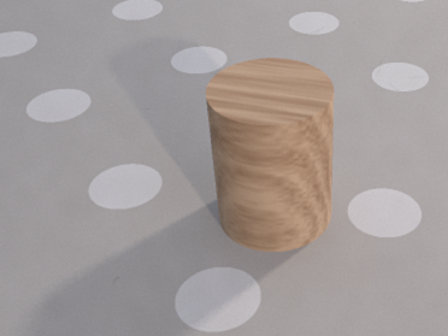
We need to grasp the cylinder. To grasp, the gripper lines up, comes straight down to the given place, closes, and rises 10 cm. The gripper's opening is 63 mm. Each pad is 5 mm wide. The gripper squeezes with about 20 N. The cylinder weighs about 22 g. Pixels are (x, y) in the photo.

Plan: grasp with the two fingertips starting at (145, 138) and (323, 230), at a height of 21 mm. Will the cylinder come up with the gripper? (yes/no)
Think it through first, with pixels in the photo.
Way in: clear.
The fingers overlap it by 21 mm from their tips.
They only catch its edge, so the first finger pushes it aside.
Answer: no
